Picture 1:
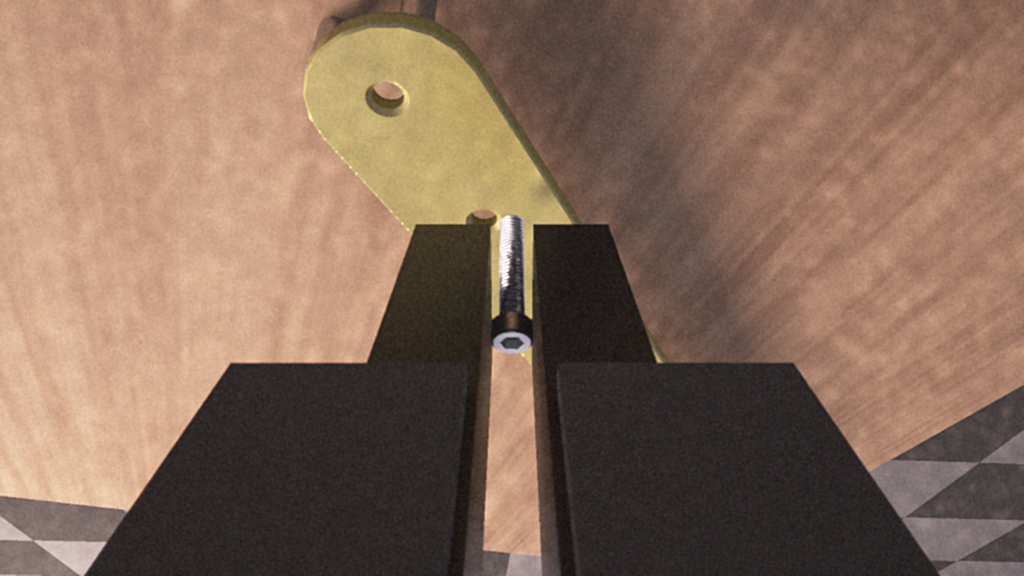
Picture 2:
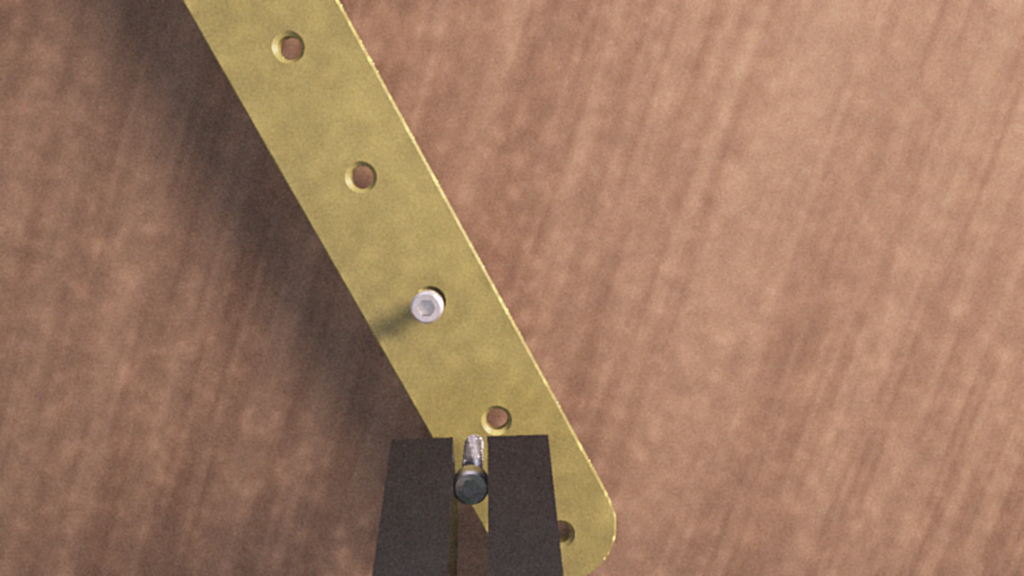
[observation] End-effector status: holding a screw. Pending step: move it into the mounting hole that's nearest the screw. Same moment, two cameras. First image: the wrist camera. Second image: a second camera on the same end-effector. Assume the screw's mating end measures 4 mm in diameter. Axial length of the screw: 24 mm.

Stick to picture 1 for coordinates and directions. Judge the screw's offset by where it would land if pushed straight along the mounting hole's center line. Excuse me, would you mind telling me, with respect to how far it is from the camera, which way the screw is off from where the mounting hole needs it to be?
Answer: Too near the camera

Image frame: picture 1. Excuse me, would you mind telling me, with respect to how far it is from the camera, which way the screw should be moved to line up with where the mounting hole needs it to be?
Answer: Farther from the camera

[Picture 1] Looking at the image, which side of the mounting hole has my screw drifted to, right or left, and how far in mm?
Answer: Right, 4.7 mm

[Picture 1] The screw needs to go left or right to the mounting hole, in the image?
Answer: Left
